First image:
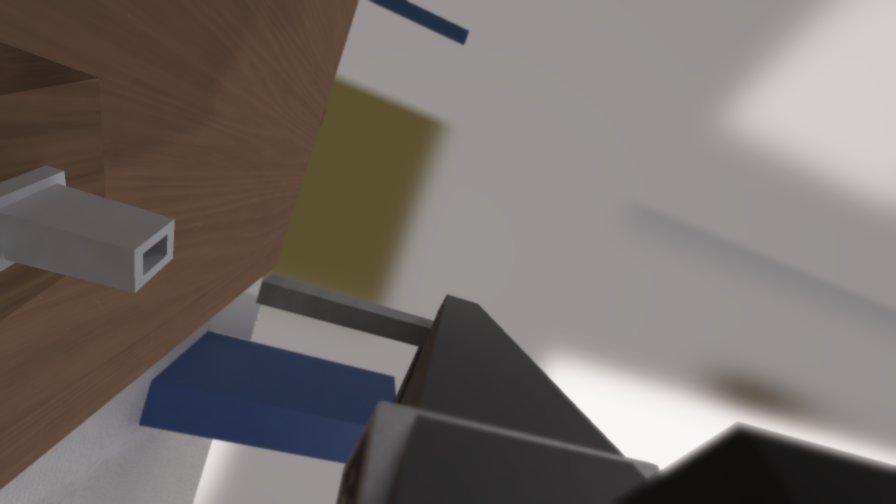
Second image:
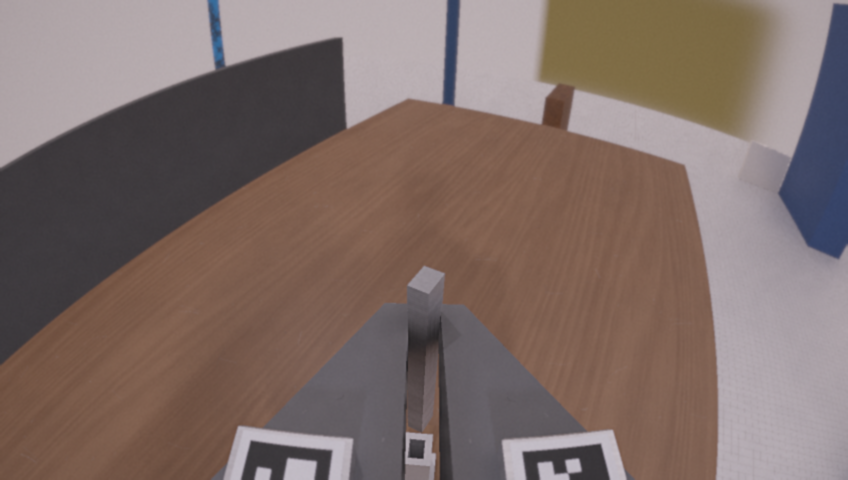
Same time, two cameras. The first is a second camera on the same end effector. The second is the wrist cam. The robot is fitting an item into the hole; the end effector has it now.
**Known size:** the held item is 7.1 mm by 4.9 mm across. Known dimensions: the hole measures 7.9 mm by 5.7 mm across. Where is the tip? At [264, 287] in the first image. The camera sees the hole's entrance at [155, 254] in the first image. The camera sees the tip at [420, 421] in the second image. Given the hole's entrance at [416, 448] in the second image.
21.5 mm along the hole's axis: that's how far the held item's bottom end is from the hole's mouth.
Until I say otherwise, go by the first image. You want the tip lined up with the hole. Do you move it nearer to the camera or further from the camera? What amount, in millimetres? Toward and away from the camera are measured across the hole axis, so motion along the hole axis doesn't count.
Nearer, 0.7 mm

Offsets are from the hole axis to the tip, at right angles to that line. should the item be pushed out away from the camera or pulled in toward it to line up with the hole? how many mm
pulled in toward the camera, 0.7 mm
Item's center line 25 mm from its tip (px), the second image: [422, 376]

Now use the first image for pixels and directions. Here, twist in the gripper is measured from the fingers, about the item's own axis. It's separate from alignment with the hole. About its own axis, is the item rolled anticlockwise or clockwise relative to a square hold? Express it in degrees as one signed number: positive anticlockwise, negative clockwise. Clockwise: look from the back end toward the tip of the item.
-29
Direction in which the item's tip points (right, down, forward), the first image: [-0.92, -0.31, -0.22]

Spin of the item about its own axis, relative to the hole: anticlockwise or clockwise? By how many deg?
Clockwise, 24 deg
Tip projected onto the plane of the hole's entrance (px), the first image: [155, 257]
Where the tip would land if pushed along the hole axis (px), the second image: [419, 448]
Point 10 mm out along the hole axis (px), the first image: [207, 269]

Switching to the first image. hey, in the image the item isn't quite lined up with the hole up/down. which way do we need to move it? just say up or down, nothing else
up

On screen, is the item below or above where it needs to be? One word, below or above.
below
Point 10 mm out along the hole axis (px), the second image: [416, 436]
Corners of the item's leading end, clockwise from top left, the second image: [419, 409], [432, 415], [421, 432], [407, 426]

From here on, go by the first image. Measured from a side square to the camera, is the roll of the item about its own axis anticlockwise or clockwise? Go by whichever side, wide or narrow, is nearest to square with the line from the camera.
Anticlockwise
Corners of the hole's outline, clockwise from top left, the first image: [143, 253], [167, 233], [166, 255], [143, 276]
